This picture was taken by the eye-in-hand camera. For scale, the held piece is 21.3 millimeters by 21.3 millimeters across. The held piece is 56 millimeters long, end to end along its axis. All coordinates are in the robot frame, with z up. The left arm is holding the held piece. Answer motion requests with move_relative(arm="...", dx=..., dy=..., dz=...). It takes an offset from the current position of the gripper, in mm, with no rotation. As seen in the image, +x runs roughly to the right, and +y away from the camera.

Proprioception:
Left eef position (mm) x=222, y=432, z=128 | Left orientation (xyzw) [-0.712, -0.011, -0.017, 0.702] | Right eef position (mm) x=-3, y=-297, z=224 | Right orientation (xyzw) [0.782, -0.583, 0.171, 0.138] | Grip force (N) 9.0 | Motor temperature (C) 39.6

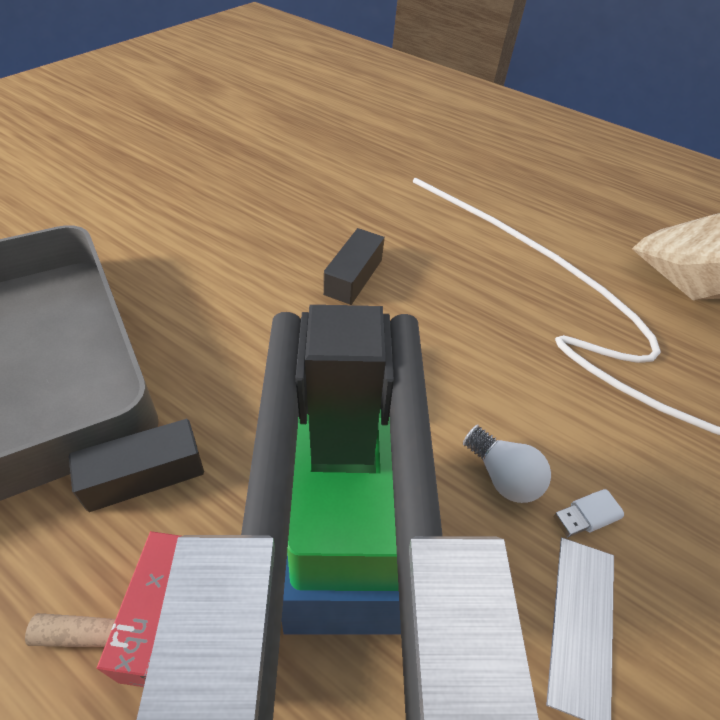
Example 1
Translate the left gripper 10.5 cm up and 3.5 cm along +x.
move_relative(arm="left", dx=35, dy=0, dz=105)
